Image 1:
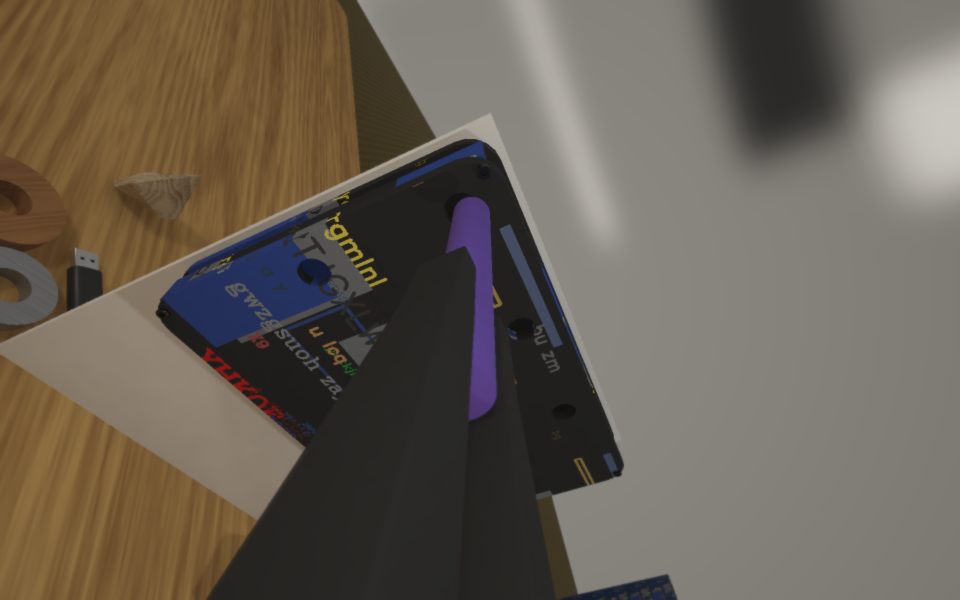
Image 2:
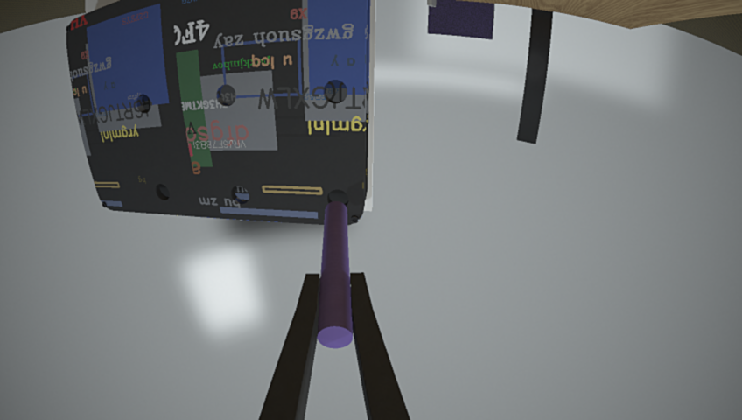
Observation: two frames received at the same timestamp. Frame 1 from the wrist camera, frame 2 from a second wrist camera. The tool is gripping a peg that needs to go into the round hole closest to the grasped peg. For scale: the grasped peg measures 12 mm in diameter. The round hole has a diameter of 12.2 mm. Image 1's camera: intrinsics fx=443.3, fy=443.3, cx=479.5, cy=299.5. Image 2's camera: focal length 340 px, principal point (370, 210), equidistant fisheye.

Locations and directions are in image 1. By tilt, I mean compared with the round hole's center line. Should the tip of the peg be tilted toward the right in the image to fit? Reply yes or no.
no

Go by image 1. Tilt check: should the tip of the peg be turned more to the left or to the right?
left

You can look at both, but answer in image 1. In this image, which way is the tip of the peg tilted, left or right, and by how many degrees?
Right, 3 degrees

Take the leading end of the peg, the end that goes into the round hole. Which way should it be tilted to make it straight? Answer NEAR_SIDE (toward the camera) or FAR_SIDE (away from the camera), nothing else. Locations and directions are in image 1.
NEAR_SIDE

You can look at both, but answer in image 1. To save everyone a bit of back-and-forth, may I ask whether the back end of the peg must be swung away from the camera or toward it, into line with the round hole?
Away

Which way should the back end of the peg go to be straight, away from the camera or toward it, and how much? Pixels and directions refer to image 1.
Away from the camera, 8 degrees.

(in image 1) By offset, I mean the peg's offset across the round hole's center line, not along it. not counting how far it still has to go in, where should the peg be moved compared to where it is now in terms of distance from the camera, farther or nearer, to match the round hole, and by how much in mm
farther, 1.2 mm

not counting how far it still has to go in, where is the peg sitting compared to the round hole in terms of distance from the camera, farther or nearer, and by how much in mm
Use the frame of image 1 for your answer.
nearer, 1.2 mm

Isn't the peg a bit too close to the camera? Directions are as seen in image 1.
Yes

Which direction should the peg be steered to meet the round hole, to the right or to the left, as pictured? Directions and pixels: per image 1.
It should be steered to the left.

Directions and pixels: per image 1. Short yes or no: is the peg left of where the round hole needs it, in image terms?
No
